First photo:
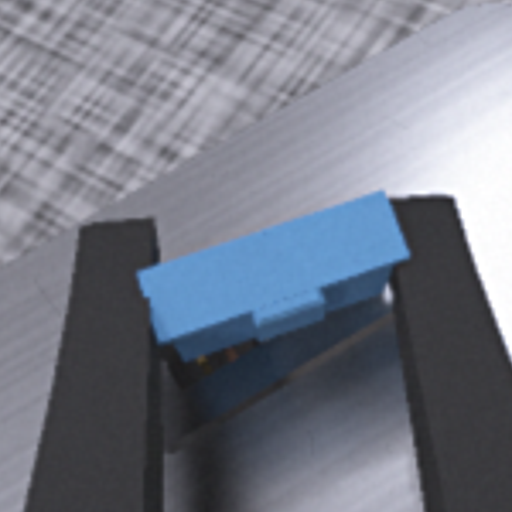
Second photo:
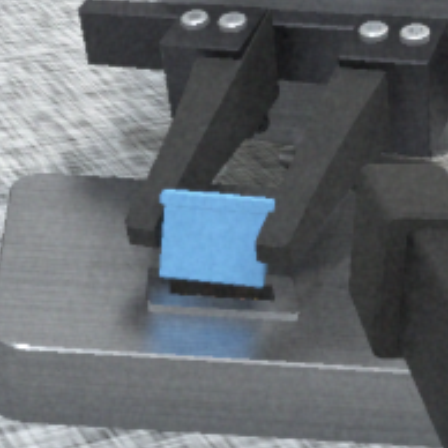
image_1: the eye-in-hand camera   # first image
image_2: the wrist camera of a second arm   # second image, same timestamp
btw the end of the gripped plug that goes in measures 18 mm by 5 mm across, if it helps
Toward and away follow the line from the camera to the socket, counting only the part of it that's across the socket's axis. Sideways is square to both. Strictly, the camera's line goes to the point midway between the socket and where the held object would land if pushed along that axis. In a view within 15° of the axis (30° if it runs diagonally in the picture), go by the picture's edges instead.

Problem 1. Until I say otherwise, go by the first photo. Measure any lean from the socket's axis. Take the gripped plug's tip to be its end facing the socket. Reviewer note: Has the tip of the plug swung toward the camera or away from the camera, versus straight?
The tip has swung 20° away from the camera.
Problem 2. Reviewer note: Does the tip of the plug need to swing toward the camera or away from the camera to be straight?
The tip needs to swing 20° toward the camera.
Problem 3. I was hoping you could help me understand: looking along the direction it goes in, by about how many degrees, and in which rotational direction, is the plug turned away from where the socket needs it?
12° clockwise
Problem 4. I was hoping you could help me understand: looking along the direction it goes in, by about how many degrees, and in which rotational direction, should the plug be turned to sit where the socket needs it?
12° counterclockwise
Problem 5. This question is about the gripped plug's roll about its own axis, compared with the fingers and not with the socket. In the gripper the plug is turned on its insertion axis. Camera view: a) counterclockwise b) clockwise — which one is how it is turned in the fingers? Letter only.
a
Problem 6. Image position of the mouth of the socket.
(259, 313)
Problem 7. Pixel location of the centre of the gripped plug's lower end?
(276, 299)
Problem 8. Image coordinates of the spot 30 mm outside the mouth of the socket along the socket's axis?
(169, 110)
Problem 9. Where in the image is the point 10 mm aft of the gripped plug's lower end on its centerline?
(274, 277)
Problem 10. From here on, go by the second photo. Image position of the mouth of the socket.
(221, 289)
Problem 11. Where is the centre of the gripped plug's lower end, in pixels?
(212, 280)
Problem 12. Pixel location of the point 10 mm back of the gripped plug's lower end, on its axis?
(217, 223)
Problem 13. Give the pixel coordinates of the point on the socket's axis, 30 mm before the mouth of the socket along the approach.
(241, 133)
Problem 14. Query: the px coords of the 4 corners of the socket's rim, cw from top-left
(169, 279), (272, 285), (275, 301), (169, 294)
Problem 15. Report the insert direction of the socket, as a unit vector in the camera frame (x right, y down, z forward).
[-0.07, 0.87, 0.49]
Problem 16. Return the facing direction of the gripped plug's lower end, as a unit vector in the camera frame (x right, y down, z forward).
[-0.07, 0.99, 0.15]
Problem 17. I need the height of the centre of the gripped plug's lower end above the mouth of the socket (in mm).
1 mm
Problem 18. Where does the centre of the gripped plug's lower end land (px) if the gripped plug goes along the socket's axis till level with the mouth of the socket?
(211, 287)
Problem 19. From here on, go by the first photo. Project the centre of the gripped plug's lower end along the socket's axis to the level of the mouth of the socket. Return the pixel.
(279, 307)
